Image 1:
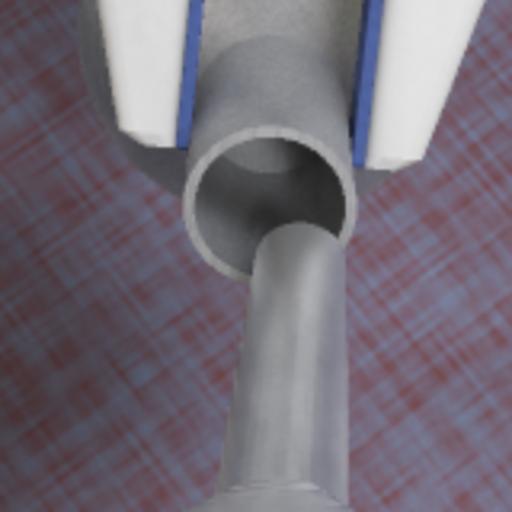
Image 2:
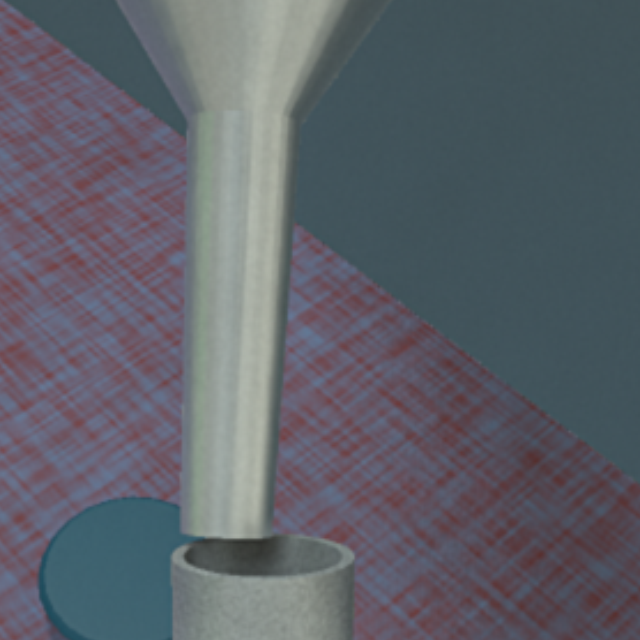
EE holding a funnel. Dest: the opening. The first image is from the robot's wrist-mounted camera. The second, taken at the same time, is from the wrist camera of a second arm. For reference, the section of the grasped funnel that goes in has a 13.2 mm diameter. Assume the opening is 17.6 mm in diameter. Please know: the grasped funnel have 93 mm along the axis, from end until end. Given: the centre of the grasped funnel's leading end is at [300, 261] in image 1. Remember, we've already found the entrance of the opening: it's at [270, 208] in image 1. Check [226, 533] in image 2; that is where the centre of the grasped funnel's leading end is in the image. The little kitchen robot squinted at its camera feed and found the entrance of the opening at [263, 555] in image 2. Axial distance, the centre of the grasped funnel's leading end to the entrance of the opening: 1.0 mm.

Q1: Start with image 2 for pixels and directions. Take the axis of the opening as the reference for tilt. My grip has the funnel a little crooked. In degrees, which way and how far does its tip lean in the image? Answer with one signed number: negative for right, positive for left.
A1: 3°
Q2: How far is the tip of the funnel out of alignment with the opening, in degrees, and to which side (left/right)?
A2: 3 degrees, left
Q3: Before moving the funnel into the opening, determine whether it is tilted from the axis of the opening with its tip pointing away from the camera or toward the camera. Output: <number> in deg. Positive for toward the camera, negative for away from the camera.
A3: 8
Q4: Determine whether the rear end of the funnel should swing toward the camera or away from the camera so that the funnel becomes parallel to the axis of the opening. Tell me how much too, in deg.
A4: 8° toward
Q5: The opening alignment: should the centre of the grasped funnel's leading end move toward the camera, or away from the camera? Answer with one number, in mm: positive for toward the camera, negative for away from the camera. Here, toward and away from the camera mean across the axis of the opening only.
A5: 5.9
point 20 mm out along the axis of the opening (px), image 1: [270, 281]
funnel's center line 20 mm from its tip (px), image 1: [292, 361]
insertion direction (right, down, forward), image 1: [0.00, -0.41, 0.91]
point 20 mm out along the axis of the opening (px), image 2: [263, 374]
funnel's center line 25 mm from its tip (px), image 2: [235, 315]
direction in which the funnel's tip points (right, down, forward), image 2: [-0.04, 1.00, -0.03]
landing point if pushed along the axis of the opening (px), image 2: [226, 541]
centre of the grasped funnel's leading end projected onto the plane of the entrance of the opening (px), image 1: [300, 257]
